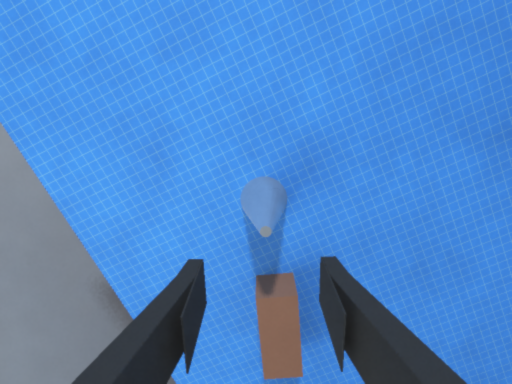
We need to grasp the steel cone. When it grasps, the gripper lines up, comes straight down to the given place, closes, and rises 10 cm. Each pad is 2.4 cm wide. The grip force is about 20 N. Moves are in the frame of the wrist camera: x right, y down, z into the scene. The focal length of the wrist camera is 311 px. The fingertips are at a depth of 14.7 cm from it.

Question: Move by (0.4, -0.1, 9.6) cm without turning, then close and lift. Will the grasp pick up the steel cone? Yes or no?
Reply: No

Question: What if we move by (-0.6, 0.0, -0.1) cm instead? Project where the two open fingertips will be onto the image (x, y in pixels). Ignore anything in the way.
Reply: (192, 282) and (307, 280)

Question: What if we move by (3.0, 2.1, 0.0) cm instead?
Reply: (267, 325) and (382, 323)
